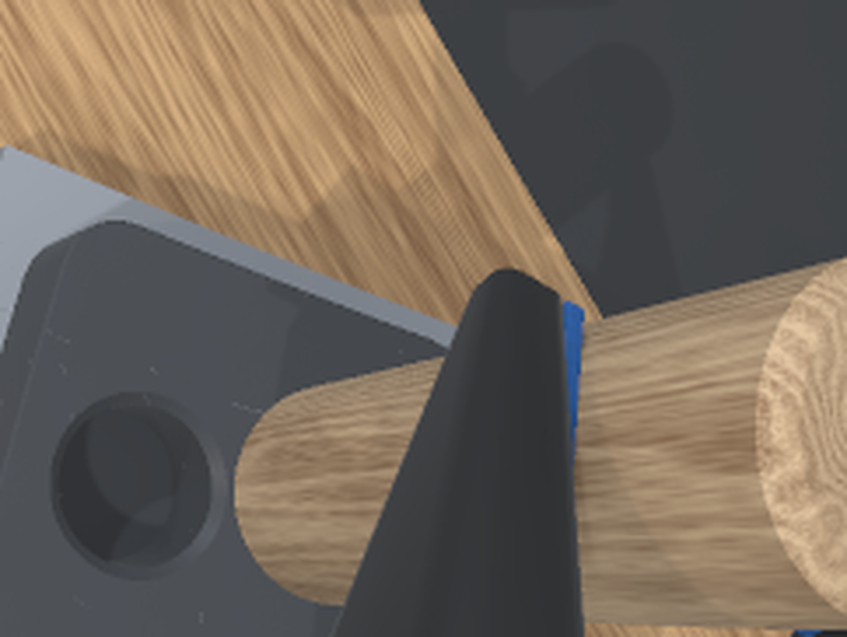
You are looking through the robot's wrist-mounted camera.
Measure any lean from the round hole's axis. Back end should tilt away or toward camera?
away
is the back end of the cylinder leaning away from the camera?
no
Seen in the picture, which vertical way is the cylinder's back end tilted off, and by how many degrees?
Up, 2.5°
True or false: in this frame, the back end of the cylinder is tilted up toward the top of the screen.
True
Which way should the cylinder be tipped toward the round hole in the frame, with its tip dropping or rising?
rising
